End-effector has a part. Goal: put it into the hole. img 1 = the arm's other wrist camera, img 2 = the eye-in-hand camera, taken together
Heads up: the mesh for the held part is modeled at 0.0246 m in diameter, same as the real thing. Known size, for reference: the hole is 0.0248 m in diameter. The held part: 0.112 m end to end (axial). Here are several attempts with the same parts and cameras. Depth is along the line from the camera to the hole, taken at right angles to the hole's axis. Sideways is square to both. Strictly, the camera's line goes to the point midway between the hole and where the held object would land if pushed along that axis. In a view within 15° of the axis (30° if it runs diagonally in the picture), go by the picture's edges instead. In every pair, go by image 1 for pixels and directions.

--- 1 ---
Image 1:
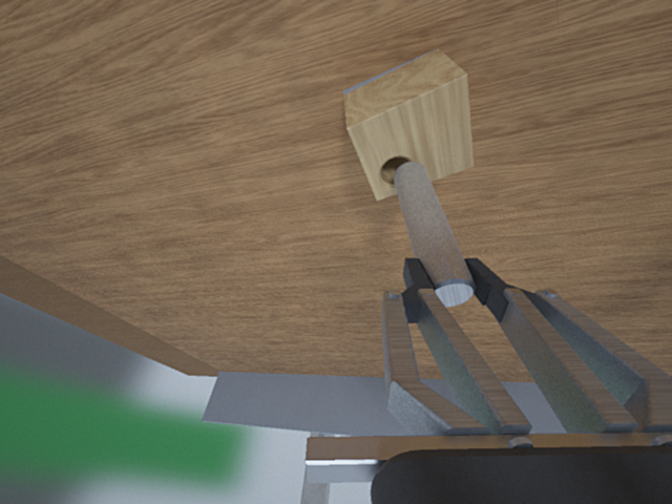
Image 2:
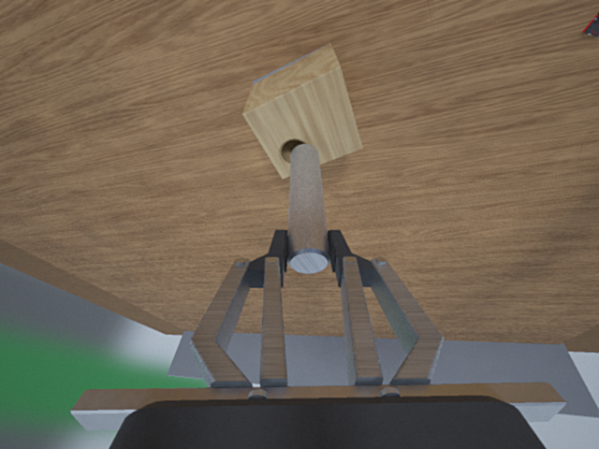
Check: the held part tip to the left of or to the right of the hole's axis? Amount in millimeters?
8.4 mm right

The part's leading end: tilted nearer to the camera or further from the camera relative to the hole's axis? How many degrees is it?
0°
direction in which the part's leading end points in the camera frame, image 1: [-0.01, -0.74, 0.67]
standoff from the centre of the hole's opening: 5.5 mm

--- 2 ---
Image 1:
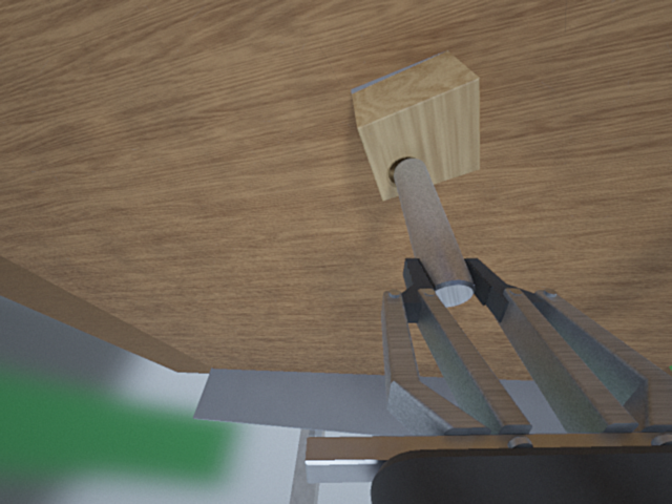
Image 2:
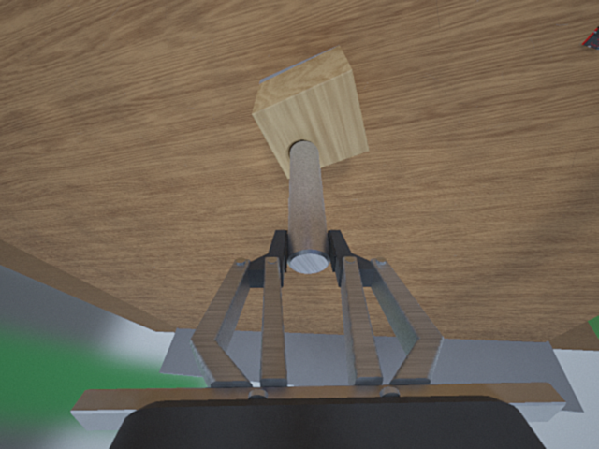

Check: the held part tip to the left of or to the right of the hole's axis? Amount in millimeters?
4.1 mm right

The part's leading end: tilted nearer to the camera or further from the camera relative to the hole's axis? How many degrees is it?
1° nearer

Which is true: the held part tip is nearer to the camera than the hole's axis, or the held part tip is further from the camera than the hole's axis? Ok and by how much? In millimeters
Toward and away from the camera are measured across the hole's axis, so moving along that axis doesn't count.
3.7 mm nearer
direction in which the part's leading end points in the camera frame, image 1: [-0.01, -0.76, 0.64]
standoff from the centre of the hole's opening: 6.1 mm

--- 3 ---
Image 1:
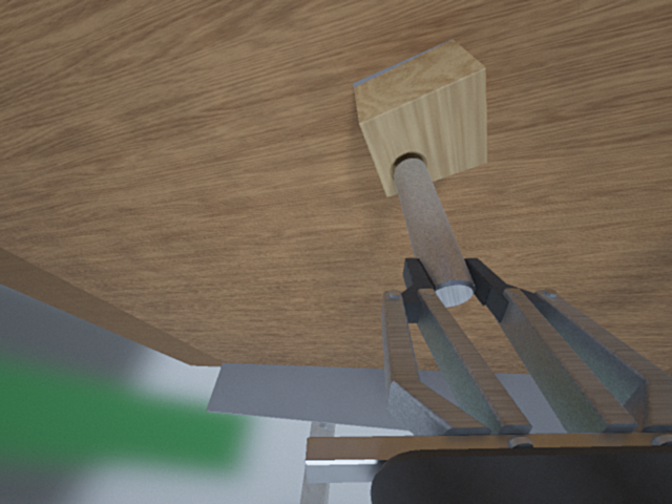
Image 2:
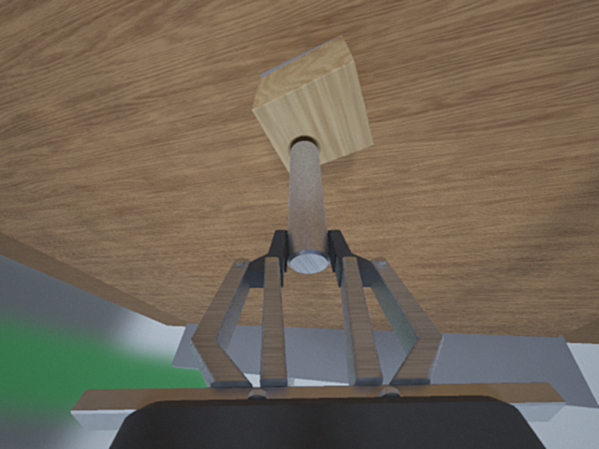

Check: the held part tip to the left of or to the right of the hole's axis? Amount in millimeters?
0.0 mm

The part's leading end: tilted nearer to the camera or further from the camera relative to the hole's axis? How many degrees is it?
0°

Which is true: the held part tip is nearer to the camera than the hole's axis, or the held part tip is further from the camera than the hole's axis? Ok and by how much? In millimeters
0.0 mm
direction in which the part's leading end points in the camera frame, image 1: [-0.01, -0.76, 0.64]
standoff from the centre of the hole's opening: 4.2 mm
